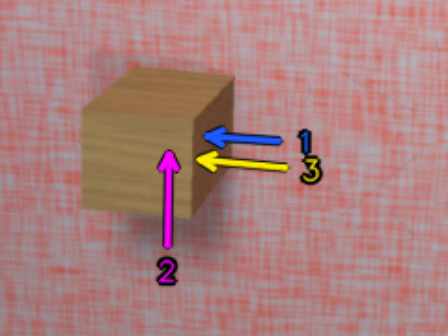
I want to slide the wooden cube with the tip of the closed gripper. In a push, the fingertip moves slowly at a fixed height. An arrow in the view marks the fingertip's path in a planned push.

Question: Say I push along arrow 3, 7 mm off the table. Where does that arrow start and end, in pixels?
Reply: From (285, 167) to (199, 159)

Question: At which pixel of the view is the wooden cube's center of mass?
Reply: (161, 139)

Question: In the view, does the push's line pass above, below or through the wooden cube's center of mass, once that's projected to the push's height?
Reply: Below it

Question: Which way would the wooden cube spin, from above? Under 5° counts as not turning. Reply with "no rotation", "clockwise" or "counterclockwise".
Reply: clockwise
